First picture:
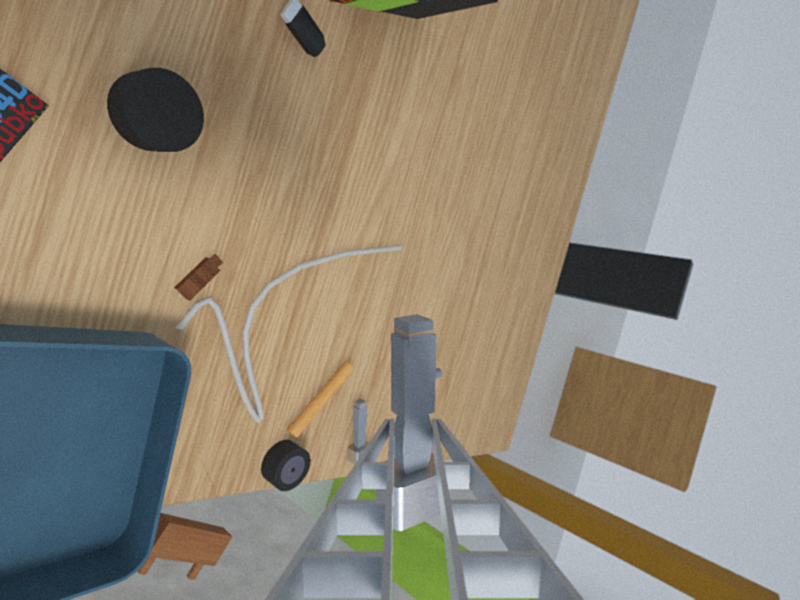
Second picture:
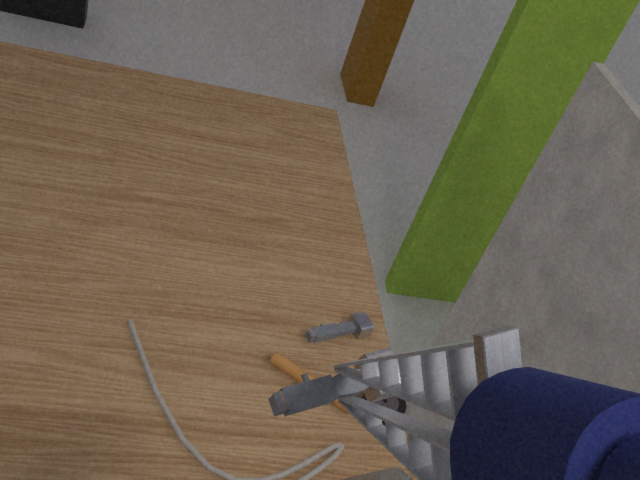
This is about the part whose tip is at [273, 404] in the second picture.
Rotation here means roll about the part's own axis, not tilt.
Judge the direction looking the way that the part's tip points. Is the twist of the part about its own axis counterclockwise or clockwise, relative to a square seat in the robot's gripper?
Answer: clockwise

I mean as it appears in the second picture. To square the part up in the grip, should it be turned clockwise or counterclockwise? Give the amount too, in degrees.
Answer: 31° clockwise

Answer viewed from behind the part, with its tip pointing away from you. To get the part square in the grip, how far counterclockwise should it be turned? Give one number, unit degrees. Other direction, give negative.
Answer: 31
